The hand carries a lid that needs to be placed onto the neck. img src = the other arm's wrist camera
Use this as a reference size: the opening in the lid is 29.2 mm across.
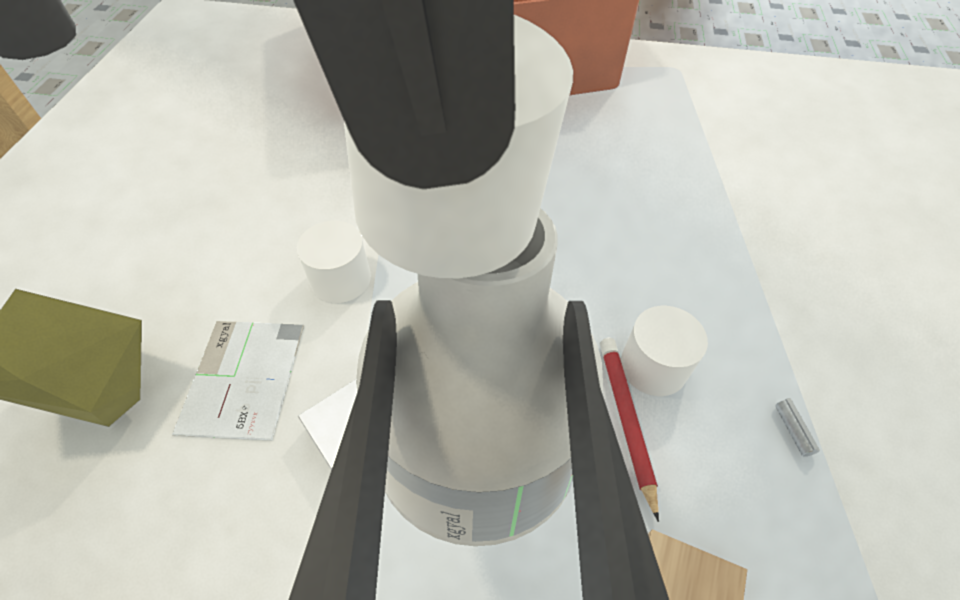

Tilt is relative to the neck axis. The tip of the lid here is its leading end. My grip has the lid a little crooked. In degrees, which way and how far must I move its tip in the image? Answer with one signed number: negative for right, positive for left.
-4°
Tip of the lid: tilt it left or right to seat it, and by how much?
Right by 4°
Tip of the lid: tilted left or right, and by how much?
Left by 4°
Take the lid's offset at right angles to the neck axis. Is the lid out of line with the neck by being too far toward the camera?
Yes
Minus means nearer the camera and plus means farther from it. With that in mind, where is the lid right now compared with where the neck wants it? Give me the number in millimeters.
-1 mm
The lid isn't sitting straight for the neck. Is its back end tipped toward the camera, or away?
Toward
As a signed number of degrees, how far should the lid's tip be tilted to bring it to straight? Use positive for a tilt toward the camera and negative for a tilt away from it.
+5°
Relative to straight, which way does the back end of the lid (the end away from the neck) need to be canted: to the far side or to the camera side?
Far side
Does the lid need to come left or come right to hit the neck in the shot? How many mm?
Right, 7 mm
